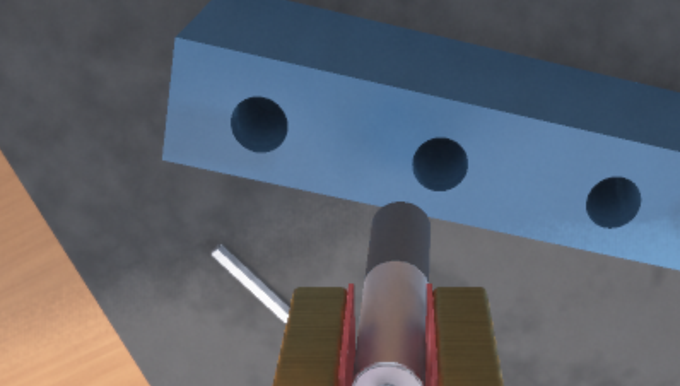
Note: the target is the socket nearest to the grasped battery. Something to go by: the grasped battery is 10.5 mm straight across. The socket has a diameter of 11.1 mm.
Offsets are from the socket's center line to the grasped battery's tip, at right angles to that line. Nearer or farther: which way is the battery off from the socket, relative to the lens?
Farther
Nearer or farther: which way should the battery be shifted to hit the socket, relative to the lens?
Nearer
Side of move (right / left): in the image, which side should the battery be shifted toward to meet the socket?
Right
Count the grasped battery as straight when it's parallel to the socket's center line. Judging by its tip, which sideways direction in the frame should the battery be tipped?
Left
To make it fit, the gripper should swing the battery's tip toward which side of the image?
Left
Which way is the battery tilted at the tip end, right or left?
Right
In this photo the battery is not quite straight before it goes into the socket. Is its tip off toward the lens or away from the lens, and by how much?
Toward the lens, 9.4°
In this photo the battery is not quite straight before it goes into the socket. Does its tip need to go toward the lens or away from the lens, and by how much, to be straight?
Away from the lens, 9.4°
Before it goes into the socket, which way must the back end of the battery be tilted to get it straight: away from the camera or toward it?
The back end must be tilted 9.4° toward the camera.
